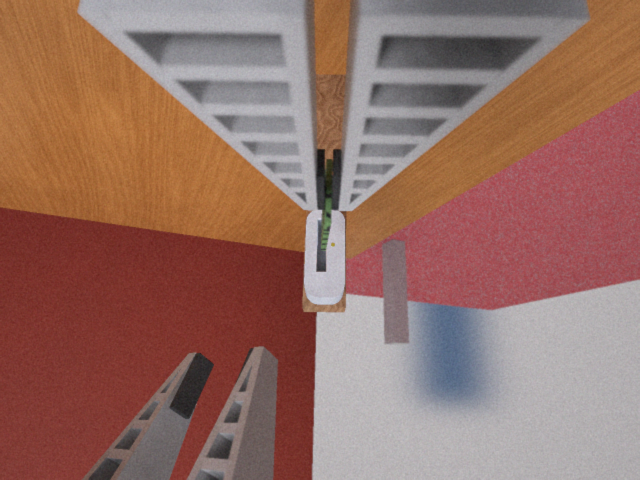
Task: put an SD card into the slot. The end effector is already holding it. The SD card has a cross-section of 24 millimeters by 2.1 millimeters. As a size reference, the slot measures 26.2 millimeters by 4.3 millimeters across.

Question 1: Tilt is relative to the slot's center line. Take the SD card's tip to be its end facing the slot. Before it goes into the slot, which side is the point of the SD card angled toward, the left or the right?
It's angled toward the left.
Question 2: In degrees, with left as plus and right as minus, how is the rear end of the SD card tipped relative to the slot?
-3°
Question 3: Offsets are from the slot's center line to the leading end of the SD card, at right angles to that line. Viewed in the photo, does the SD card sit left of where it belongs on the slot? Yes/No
No
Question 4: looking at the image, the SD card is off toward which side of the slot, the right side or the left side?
the right side
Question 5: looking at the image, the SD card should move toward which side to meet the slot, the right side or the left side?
the left side
